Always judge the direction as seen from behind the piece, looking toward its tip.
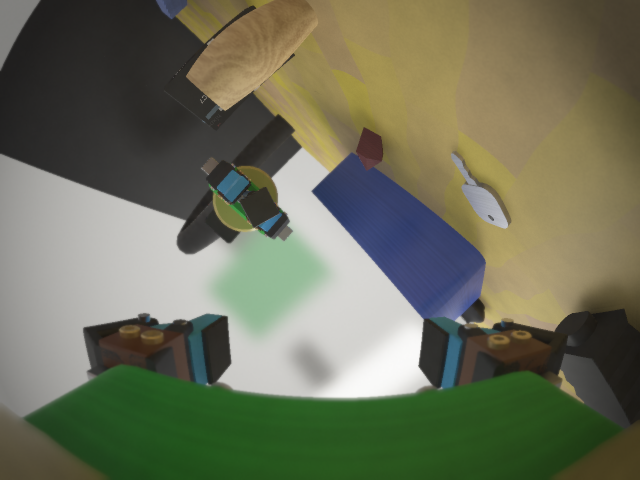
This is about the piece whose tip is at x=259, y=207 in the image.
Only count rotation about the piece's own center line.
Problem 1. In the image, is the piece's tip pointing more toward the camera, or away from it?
Toward
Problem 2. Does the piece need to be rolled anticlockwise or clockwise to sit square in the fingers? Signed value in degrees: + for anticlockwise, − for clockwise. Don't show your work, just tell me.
-20.1
